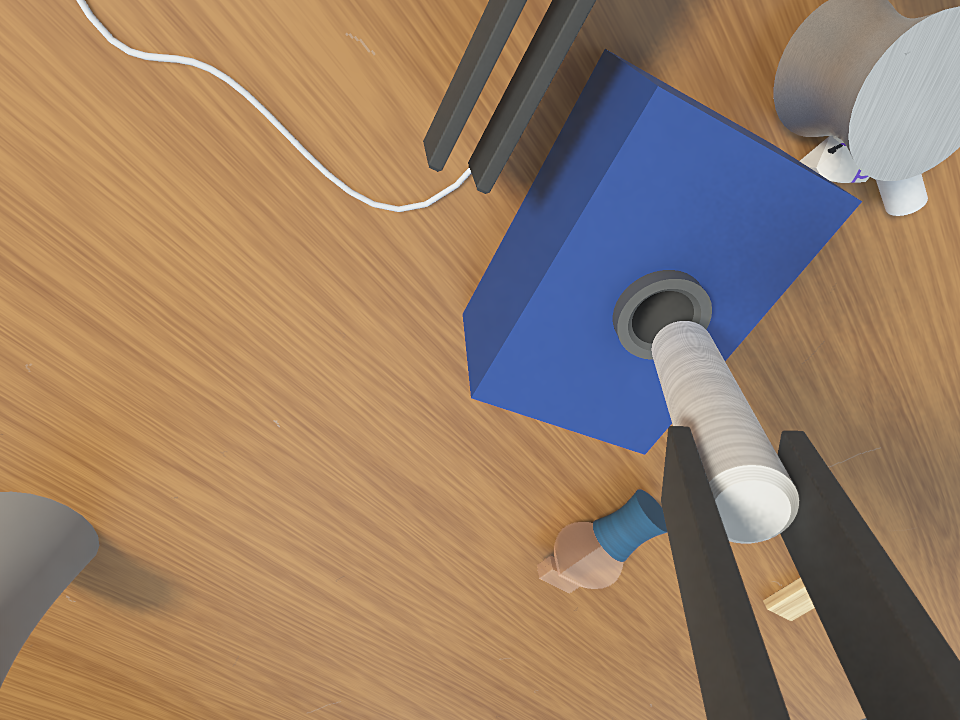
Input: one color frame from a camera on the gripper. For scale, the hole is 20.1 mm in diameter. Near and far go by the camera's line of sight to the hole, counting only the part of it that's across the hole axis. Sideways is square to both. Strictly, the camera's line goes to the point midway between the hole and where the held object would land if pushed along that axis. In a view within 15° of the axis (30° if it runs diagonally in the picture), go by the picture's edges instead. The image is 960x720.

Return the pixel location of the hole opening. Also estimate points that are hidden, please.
(664, 321)

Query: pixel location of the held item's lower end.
(680, 346)

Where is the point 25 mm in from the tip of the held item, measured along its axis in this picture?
(695, 381)

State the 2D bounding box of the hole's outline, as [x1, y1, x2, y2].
[633, 293, 695, 346]

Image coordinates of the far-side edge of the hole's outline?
(676, 341)

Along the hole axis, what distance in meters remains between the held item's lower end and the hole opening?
0.011 m

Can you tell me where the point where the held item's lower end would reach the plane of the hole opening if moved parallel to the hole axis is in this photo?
(668, 325)

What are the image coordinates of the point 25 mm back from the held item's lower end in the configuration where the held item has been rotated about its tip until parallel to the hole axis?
(712, 398)

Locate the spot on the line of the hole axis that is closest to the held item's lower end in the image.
(676, 341)

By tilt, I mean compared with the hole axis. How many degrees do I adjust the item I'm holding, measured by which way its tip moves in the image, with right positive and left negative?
-3°

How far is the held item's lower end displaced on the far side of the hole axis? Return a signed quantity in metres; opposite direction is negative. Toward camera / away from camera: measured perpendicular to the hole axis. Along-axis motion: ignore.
0.002

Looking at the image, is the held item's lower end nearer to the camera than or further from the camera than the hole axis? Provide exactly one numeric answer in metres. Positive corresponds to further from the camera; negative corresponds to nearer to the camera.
0.002

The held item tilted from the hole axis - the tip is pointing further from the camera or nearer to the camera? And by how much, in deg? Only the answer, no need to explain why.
further, 17°

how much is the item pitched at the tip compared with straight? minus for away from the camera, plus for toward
-17°
